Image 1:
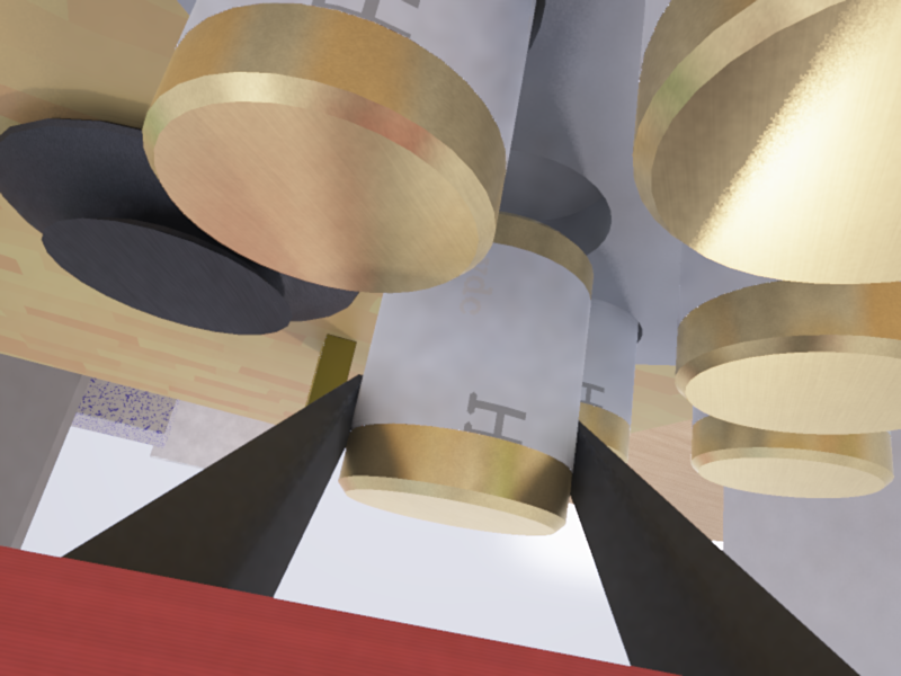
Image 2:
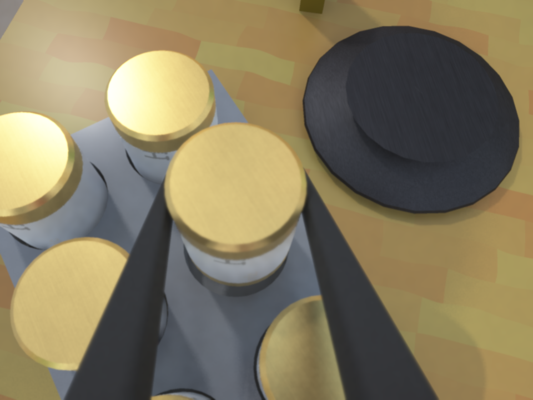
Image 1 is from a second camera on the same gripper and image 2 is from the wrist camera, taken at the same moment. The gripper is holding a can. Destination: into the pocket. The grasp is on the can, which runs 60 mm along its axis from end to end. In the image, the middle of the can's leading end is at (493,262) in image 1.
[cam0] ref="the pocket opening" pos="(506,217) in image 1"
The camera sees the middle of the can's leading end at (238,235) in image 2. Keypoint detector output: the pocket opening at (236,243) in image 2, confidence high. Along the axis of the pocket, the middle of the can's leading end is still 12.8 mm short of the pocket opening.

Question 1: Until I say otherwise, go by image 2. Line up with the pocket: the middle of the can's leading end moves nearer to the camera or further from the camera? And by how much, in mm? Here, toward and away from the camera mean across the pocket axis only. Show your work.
Image 2: leading end at (238,235), pocket at (236,243)
Image 1: leading end at (493,262), pocket at (506,217)
Let g be the gap along the axis, d the offset away from image 2's camera, and s the offset to the right in image 2
s ≈ 1.2 mm
In image 2 it looks 3.9 mm out along the axis: 0.28 g + 0.96 d - 0.01 s = 3.9
In image 1 it looks 10.9 mm out along the axis: 0.84 g + 0.55 d - 0.04 s = 10.9
Solving: g = 12.8 mm, d = 0.3 mm
Final answer: nearer, 0.3 mm

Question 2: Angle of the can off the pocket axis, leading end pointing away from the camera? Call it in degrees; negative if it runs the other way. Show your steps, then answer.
Leading end at (238,235)
50 mm back along its center line: (236,192)
If it were straight, that would be at (236,192)
The difference has a component of 0.3 px nearer to the camera
At about 2.62 px/mm, that's 0.3 / 2.62 = 0.1 mm
Its tail end leans asin(0.1 / 50) = 0° that way
Final answer: 0
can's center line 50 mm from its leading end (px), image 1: (457,467)
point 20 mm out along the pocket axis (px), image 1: (494,288)
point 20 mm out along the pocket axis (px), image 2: (235,231)
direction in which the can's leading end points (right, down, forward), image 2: [-0.04, 0.37, 0.93]
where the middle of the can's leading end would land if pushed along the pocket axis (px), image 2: (239,243)
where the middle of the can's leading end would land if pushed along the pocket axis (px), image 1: (501,217)

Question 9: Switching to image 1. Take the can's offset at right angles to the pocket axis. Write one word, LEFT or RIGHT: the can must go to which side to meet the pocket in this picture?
RIGHT

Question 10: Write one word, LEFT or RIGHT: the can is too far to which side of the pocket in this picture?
LEFT
